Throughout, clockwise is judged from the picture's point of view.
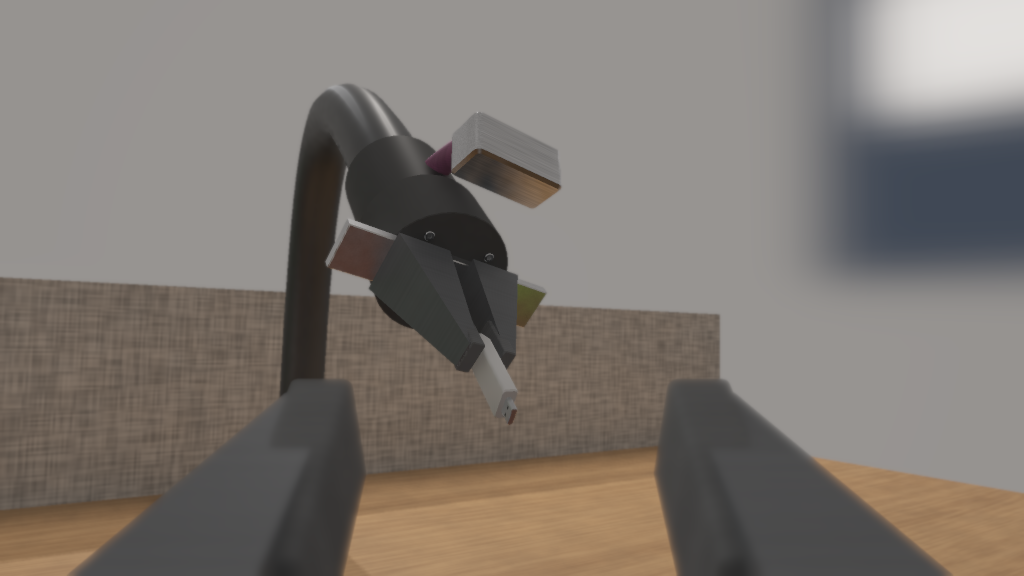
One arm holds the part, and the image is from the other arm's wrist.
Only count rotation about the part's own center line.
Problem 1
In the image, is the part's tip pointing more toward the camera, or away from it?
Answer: Toward

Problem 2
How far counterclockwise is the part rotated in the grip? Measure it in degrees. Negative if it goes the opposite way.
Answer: 16

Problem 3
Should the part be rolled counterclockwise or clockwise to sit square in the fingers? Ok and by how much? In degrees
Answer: Clockwise, 16 degrees
